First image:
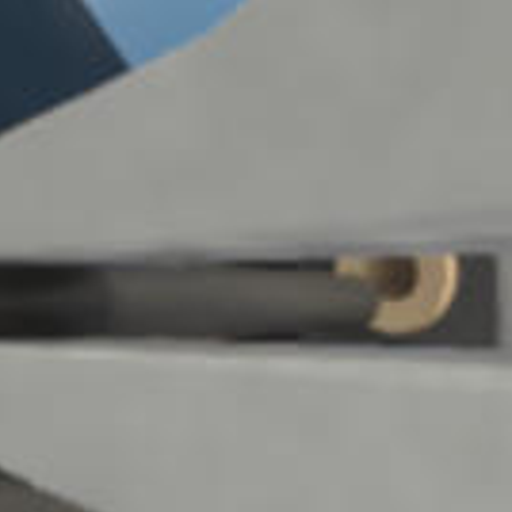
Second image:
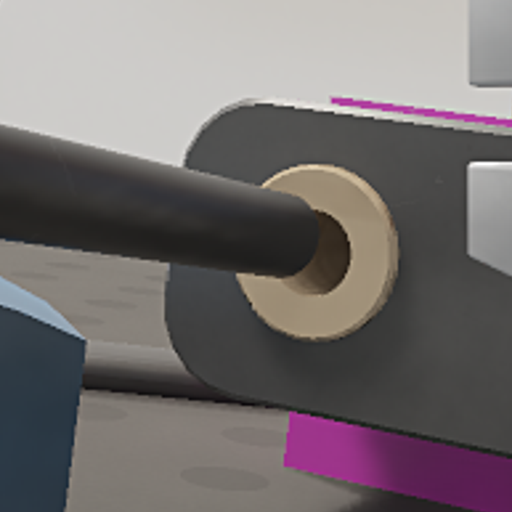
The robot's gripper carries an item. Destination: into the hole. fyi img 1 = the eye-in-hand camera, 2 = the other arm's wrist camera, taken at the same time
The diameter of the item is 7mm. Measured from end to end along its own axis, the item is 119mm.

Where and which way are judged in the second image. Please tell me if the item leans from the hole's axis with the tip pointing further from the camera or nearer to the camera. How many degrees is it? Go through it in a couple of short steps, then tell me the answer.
If it were straight, the item would be seen about 26° from end-on
It's seen about 30° from end-on
Its tail end leans 30 - 26 = 4° further from the camera, so its tip points nearer to the camera
Final answer: 4° nearer

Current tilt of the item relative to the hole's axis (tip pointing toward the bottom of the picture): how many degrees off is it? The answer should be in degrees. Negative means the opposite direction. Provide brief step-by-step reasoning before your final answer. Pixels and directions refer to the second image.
Tip at [281, 235]
20 mm back along its center line: [139, 208]
If it were straight, that would be at [156, 244]
The difference has a component of 37.4 px toward the top of the picture
At about 14.36 px/mm, that's 37.4 / 14.36 = 2.6 mm
Its tail end leans asin(2.6 / 20) = 7° that way, so its tip points toward the bottom of the picture
Final answer: 7

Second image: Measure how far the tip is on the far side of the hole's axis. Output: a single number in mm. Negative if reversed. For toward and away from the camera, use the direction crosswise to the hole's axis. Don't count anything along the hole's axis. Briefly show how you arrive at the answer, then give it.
The second image: tip at [281, 235], hole at [310, 253]
The first image: tip at [352, 301], hole at [389, 272]
Let g be the gap along the axis, d the offset away from the second image's camera, and s the offset downward in the second image
s ≈ -1.7 mm
In the second image it looks 2.2 mm out along the axis: 0.42 g + 0.91 d + 0.01 s = 2.2
In the first image it looks 4.6 mm out along the axis: 0.52 g + 0.1 d + 0.85 s = 4.6
Solving: g = 12.2 mm, d = -3.2 mm
Final answer: -3.2
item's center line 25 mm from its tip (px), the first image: [241, 301]
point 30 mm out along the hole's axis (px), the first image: [242, 292]
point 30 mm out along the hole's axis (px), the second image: [136, 270]
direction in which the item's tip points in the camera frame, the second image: [0.43, 0.16, 0.89]
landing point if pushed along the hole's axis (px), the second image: [341, 231]
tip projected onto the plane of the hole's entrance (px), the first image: [408, 292]

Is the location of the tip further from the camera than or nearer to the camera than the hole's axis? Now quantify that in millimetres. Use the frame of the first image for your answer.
2.0 mm nearer

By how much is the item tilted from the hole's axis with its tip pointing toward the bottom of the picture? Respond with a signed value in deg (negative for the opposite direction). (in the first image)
4

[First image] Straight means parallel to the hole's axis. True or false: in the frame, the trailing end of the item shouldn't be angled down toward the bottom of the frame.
False

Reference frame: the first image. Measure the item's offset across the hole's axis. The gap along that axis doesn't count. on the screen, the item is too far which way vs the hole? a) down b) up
a

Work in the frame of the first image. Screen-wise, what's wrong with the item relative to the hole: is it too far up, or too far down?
It's too far down on the screen.
